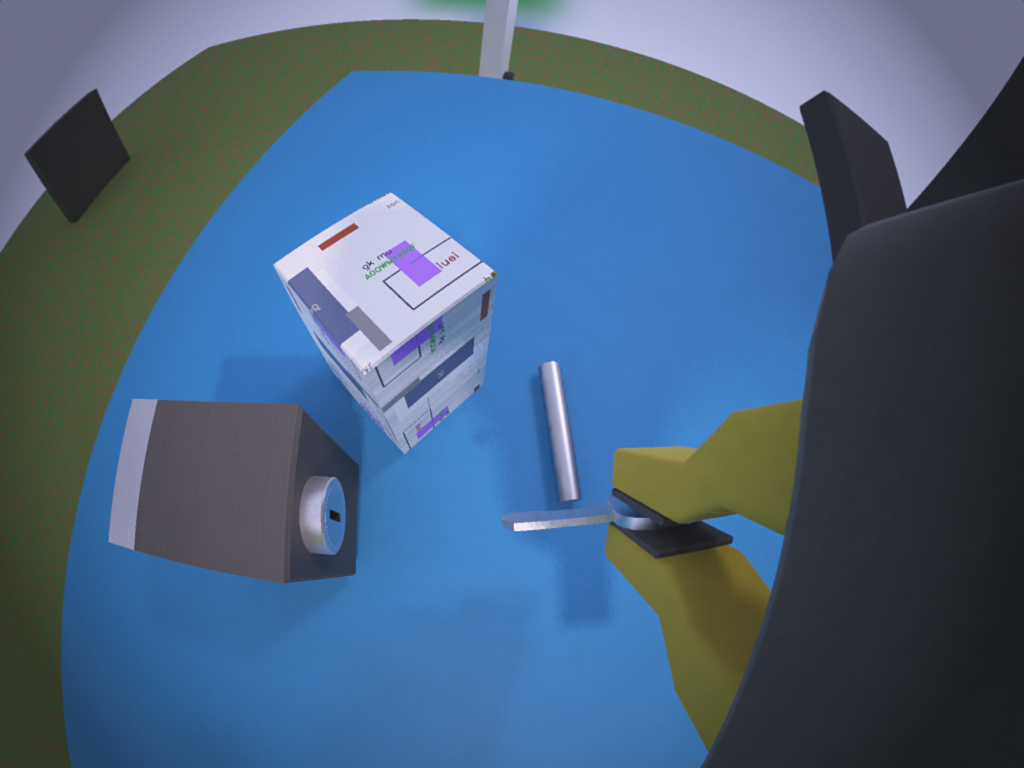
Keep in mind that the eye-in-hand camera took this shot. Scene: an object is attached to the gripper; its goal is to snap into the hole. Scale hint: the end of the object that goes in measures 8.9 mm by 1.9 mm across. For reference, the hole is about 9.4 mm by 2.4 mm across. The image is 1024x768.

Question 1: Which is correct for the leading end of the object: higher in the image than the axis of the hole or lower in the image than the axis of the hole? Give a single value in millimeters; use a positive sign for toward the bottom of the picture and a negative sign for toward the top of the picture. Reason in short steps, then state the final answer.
Tip at (502, 521), hole at (335, 516)
Gap along the axis ≈ 41.8 mm
Pushed straight in, it lands at (332, 518)
Its miss has a component of 2.2 px toward the bottom of the picture
Scale that way ≈ 3.98 px/mm
Offset = 2.2 / 3.98 = 0.6 mm
Answer: 0.6

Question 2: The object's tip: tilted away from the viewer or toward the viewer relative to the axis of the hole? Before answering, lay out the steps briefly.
Tip at (502, 521)
30 mm back along its center line: (626, 509)
If it were straight, that would be at (619, 514)
The difference has a component of 9.2 px toward the viewer
At about 1.54 px/mm, that's 9.2 / 1.54 = 6.0 mm
Its tail end leans asin(6.0 / 30) = 12° that way, so its tip points away from the viewer
Answer: Away

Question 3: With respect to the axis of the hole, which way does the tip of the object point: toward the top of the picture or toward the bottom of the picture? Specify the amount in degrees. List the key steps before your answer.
Tip at (502, 521)
30 mm back along its center line: (626, 509)
If it were straight, that would be at (619, 514)
The difference has a component of 4.2 px toward the top of the picture
At about 3.95 px/mm, that's 4.2 / 3.95 = 1.1 mm
Its tail end leans asin(1.1 / 30) = 2° that way, so its tip points toward the bottom of the picture
Answer: 2° down

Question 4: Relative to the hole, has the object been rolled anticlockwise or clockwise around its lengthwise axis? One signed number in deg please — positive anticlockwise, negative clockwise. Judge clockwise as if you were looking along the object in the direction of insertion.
25

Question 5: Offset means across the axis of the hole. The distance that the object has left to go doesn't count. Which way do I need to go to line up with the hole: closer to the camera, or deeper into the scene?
Deeper into the scene.

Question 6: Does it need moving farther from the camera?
Yes.

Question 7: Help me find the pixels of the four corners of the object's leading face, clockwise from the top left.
(502, 515), (503, 523), (502, 527), (501, 519)

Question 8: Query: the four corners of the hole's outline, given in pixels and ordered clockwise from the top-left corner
(329, 508), (340, 513), (340, 522), (329, 518)

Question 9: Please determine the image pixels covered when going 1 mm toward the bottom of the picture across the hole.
3.9

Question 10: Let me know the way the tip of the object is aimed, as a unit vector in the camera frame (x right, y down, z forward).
[-0.99, 0.09, 0.05]

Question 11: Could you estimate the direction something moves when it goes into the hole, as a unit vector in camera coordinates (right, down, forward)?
[-0.99, -0.01, -0.13]

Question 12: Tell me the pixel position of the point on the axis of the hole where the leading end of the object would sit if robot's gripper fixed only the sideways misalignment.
(501, 519)
